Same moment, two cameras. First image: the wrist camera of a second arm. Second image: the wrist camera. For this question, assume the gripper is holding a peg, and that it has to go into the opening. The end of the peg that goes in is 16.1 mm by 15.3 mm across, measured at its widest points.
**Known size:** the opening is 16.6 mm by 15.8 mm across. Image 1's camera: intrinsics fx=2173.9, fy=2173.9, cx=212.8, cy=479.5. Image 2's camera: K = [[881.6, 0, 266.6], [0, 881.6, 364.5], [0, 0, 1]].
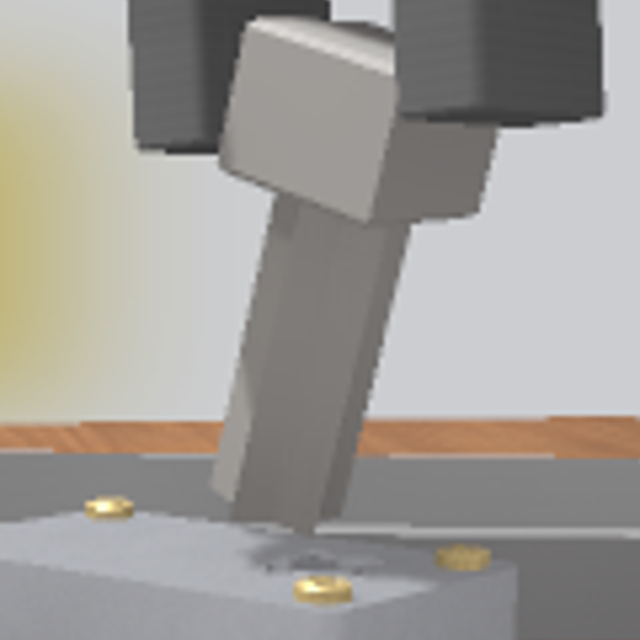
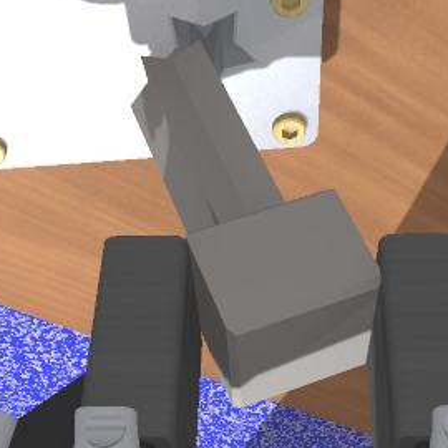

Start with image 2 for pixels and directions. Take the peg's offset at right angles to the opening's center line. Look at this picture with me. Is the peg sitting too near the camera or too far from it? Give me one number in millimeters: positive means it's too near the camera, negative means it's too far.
-0.7 mm

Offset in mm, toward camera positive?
-0.7 mm
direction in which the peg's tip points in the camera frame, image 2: [-0.37, -0.80, 0.47]
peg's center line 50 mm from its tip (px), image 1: (369, 99)

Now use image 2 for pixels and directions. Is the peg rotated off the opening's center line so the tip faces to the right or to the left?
left

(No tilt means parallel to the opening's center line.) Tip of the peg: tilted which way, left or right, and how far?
17° to the left
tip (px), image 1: (274, 509)

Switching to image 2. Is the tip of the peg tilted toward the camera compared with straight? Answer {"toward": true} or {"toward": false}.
{"toward": true}

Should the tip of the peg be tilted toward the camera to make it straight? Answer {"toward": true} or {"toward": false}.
{"toward": false}
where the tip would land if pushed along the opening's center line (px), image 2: (173, 58)
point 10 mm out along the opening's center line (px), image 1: (315, 478)
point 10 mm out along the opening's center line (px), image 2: (209, 93)
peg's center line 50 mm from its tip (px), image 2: (288, 314)
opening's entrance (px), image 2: (206, 53)
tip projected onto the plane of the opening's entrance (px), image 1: (273, 557)
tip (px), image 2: (174, 81)
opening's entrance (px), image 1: (314, 562)
